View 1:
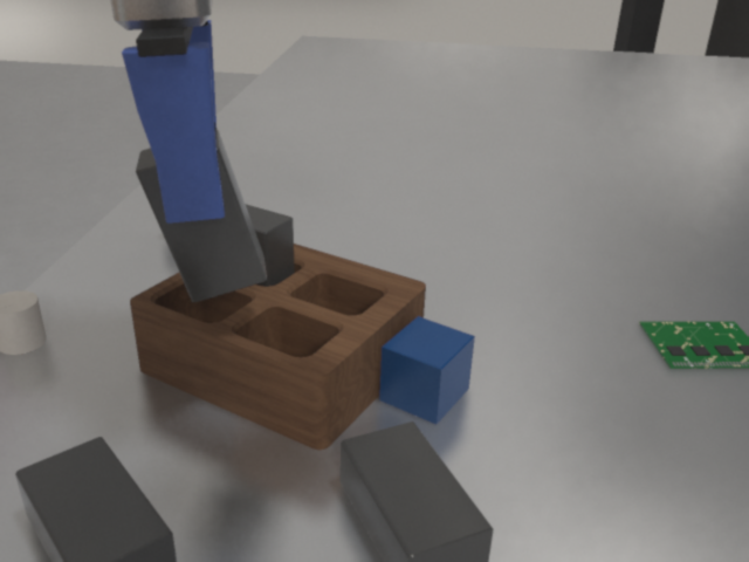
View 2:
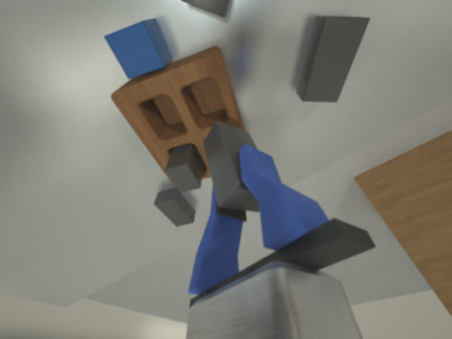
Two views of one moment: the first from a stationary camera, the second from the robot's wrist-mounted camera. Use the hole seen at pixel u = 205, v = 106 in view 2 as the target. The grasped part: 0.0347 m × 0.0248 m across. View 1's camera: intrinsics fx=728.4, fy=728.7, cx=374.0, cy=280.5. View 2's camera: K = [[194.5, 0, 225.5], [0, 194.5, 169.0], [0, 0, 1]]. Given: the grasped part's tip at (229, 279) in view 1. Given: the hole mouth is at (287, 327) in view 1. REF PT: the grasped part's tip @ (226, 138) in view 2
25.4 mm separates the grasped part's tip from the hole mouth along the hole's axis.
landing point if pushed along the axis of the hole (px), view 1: (233, 326)
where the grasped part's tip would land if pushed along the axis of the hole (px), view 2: (226, 124)
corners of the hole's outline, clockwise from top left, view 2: (178, 89), (213, 76), (229, 122), (198, 131)

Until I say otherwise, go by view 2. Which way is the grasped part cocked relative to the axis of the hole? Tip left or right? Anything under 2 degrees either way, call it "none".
left

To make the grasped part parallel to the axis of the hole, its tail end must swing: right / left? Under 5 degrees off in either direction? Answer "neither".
left

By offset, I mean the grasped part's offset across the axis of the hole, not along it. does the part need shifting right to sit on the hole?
no

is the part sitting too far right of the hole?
yes

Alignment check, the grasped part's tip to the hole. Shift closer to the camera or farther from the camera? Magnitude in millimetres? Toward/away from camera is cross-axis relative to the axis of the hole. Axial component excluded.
closer, 14.2 mm

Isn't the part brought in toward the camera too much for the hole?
No
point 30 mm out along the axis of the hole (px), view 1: (286, 271)
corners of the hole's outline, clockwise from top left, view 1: (230, 329), (273, 301), (343, 325), (304, 357)

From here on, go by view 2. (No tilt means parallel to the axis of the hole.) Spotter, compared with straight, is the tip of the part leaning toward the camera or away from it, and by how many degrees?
Toward the camera, 4°

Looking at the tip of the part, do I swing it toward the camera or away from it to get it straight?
Away
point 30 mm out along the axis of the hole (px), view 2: (201, 122)

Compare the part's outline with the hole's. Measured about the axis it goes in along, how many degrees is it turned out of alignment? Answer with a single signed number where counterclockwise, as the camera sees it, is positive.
+42 degrees

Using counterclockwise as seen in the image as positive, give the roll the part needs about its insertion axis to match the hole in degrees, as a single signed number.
-42
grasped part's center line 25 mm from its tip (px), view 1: (211, 232)
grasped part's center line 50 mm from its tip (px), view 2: (242, 181)
